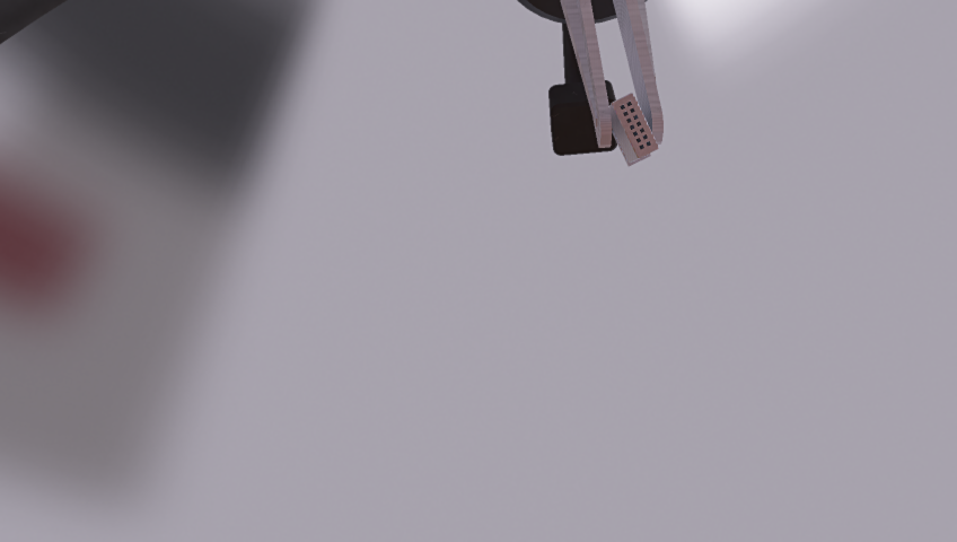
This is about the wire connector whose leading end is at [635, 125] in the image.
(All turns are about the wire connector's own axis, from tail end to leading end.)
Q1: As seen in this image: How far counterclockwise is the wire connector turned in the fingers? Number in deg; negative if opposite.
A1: 23

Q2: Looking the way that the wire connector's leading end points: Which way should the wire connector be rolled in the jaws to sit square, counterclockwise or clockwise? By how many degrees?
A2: Counterclockwise, 23°

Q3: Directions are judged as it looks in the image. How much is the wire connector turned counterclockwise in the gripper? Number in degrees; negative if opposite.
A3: 23

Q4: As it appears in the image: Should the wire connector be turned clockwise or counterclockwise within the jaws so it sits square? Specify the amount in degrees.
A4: Clockwise, 23°
